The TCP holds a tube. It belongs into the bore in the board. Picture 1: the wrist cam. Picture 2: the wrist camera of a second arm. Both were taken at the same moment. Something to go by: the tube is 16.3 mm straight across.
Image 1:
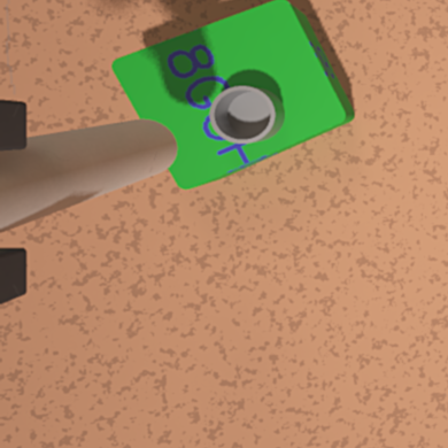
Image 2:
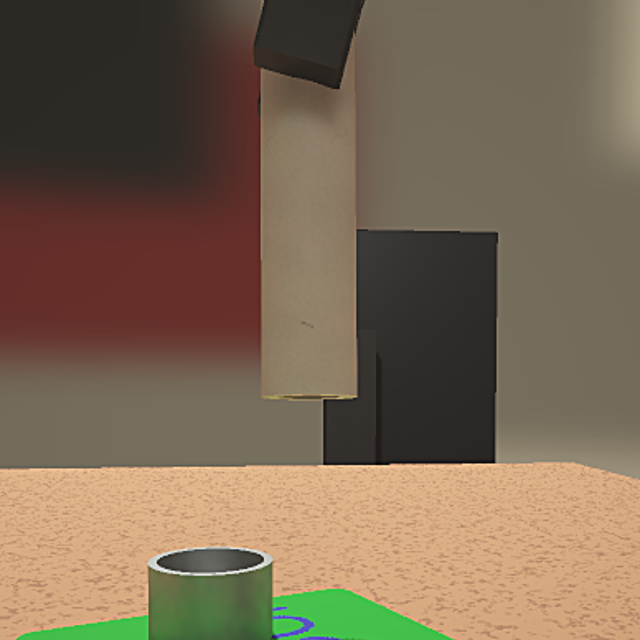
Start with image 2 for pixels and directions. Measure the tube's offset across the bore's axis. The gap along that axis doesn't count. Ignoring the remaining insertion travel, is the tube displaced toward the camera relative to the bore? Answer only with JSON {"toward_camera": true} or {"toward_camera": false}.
{"toward_camera": false}
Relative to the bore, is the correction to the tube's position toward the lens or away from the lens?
Toward the lens
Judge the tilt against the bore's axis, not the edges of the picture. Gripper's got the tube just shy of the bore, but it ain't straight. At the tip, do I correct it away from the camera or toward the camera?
Away
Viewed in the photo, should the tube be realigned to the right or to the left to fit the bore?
Left
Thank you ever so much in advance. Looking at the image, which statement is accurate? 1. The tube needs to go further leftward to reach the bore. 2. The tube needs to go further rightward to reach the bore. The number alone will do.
1
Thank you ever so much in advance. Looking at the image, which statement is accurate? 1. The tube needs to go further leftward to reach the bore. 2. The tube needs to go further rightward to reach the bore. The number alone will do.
1
